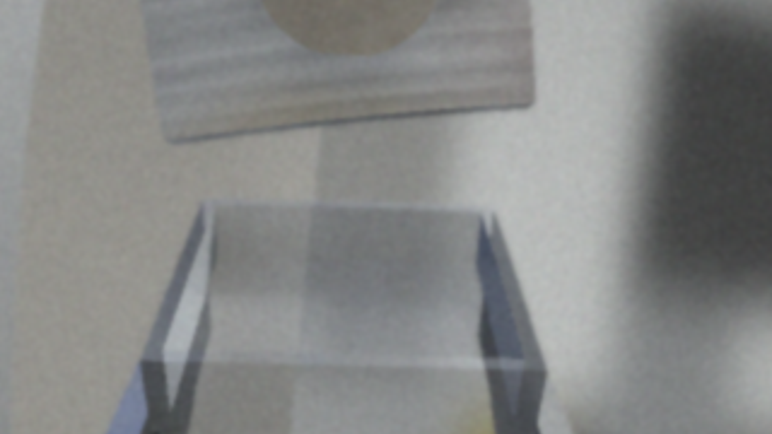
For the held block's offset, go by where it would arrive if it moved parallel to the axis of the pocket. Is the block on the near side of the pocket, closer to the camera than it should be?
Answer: Yes
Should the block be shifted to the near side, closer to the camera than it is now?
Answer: No
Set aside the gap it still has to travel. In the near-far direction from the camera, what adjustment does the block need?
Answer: Move it farther from the camera.
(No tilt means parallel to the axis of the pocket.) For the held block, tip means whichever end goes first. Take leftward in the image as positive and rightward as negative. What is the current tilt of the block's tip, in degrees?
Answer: -8°
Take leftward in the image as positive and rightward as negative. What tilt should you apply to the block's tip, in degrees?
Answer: 8°
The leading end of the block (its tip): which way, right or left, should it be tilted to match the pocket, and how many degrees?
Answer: Left, 8°
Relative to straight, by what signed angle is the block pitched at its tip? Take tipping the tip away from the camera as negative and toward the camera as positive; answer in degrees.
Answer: +6°
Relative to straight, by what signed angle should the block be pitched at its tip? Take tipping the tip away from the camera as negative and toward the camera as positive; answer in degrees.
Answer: -6°
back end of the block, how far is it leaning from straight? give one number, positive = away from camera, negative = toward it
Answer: +6°
